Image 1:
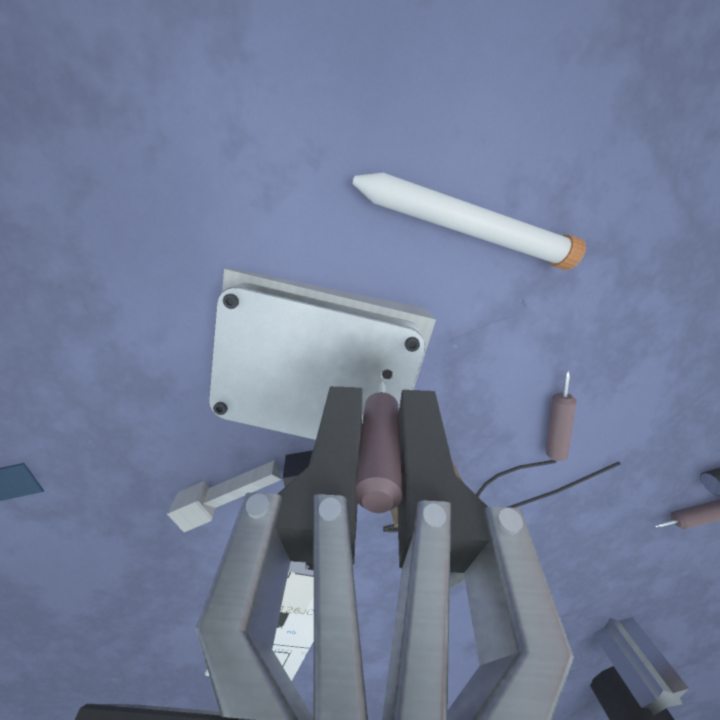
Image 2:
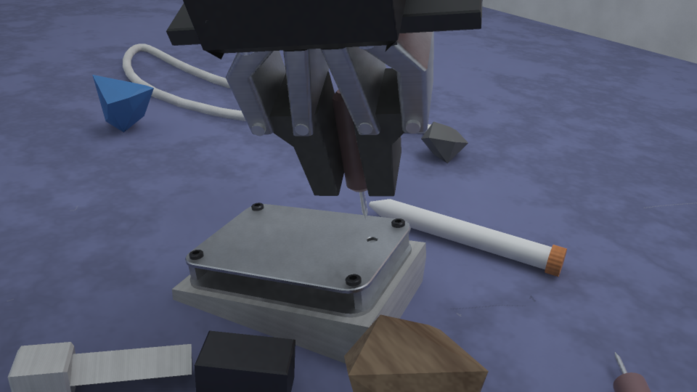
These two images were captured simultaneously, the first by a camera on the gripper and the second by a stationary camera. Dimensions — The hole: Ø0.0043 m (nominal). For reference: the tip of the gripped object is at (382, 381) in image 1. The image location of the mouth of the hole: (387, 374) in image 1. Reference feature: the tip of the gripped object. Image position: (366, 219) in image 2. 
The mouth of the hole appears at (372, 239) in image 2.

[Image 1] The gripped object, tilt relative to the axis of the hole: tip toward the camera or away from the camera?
Toward
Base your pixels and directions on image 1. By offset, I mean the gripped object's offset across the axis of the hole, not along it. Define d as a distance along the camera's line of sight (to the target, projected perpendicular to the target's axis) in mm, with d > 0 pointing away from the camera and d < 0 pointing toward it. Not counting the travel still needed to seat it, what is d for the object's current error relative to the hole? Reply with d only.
-1.2
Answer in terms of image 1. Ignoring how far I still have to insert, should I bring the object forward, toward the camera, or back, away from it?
I should bring it back.
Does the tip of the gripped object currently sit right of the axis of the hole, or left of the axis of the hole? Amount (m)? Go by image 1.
Left, 0.0019 m
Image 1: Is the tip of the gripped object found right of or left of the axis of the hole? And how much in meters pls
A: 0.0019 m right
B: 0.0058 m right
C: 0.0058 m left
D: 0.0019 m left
D
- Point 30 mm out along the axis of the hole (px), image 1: (390, 414)
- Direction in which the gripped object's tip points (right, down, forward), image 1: [0.09, -0.44, 0.90]
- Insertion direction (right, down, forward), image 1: [0.05, -0.35, 0.94]
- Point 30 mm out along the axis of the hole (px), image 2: (366, 168)
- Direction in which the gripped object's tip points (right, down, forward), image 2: [0.14, 0.87, 0.48]
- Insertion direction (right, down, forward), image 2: [0.09, 0.91, 0.40]
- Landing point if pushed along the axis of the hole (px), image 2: (367, 238)
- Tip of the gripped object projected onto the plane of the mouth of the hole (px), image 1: (382, 372)
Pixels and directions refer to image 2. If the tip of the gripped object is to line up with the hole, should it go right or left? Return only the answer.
Right
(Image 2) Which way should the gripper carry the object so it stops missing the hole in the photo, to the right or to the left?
It should carry it to the right.
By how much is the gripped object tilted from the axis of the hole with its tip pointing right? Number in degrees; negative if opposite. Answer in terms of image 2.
3
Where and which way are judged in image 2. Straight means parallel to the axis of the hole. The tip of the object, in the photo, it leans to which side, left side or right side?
right
